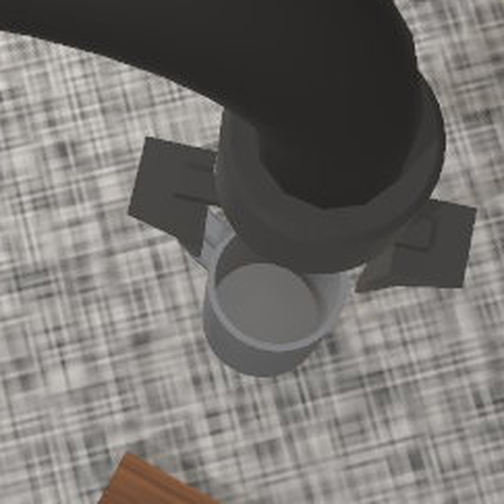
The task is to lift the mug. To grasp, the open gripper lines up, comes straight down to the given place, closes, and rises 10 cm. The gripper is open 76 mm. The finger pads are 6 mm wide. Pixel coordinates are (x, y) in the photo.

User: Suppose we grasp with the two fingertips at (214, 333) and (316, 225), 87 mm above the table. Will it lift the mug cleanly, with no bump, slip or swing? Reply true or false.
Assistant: true
